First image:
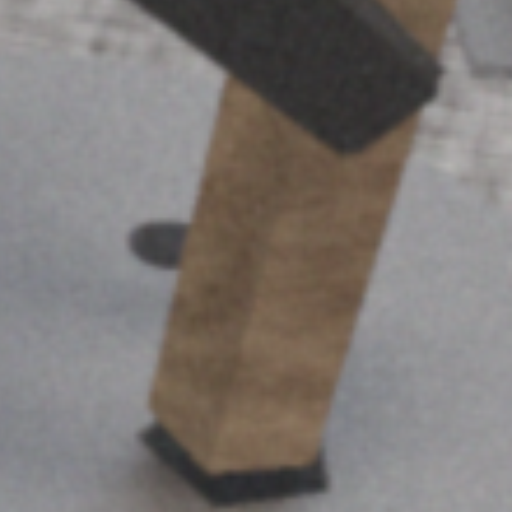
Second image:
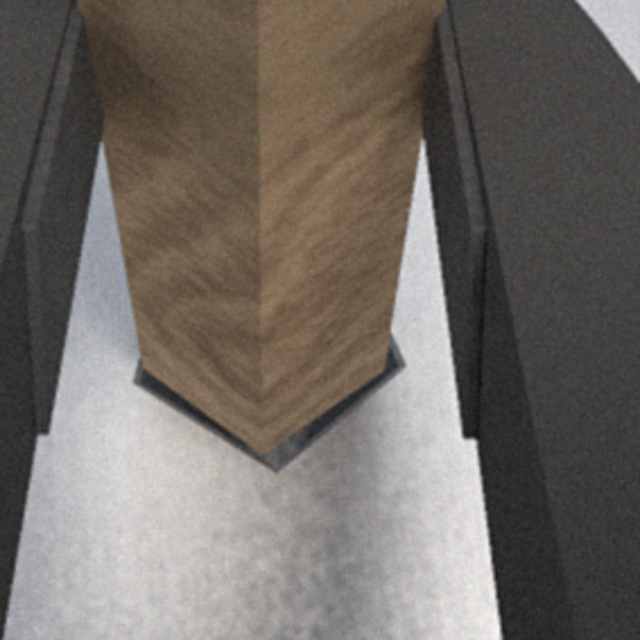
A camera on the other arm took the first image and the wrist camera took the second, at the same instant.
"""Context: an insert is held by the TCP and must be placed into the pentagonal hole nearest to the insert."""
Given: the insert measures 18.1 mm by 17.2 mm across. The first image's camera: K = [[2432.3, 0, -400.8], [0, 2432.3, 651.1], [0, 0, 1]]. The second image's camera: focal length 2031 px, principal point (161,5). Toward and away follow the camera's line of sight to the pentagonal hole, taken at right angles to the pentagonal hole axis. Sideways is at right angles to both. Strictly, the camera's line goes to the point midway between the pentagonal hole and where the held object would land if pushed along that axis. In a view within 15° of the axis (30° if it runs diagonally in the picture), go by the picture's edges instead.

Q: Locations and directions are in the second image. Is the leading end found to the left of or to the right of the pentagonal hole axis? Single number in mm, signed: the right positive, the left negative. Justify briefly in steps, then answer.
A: Leading end at (263,335), pentagonal hole at (266,331)
Gap along the axis ≈ 2.0 mm
Pushed straight in, it lands at (263,343)
Its miss has a component of 3.1 px to the left
Scale that way ≈ 12.99 px/mm
Offset = 3.1 / 12.99 = 0.2 mm
Answer: -0.2

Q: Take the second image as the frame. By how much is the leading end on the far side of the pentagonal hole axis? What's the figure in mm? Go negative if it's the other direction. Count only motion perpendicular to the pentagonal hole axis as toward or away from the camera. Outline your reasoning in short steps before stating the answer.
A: The second image: leading end at (263,335), pentagonal hole at (266,331)
The first image: leading end at (234,427), pentagonal hole at (240,444)
Let g be the gap along the axis, d the offset away from the second image's camera, and s the offset to the right in the second image
s ≈ -0.2 mm
In the second image it looks -0.3 mm out along the axis: 0.32 g + 0.95 d = -0.3
In the first image it looks 1.5 mm out along the axis: 0.77 g + 0.12 d - 0.62 s = 1.5
Solving: g = 1.9 mm, d = -1.0 mm
Answer: -1.0

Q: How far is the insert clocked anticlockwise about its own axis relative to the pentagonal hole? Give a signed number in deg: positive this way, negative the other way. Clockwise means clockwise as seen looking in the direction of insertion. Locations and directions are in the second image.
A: -4
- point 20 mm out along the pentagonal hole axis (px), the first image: (282,294)
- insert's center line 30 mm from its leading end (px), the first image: (299,193)
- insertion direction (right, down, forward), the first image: [-0.02, 0.69, 0.72]
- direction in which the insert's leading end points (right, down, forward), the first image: [-0.02, 0.69, 0.72]
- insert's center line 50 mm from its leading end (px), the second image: (261,40)
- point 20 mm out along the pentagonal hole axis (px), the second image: (266,237)
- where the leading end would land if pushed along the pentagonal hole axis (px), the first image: (230,441)
